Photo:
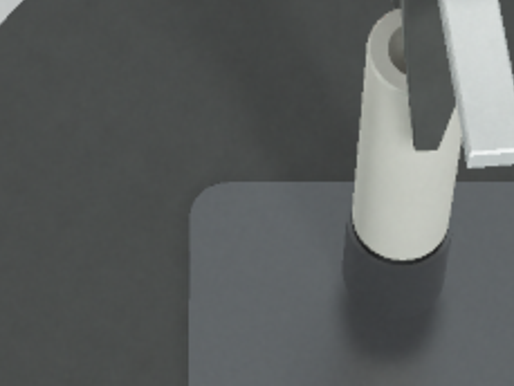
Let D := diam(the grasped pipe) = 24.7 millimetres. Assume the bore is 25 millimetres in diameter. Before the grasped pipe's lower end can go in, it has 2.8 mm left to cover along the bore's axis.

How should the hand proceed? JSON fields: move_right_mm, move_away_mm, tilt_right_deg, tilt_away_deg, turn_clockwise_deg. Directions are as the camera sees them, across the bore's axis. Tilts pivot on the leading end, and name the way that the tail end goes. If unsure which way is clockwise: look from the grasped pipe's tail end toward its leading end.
{"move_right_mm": 0.0, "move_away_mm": 0.0, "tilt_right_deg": 0, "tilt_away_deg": 0, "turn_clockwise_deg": 0}
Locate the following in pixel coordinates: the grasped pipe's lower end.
x=400, y=215
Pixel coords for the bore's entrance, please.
x=399, y=219
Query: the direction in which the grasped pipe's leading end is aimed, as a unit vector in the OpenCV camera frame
[0.01, 0.64, 0.77]
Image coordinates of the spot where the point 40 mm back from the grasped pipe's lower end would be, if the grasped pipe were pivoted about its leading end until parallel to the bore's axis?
x=409, y=140
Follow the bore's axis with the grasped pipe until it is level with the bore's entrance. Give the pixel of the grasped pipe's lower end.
x=399, y=219
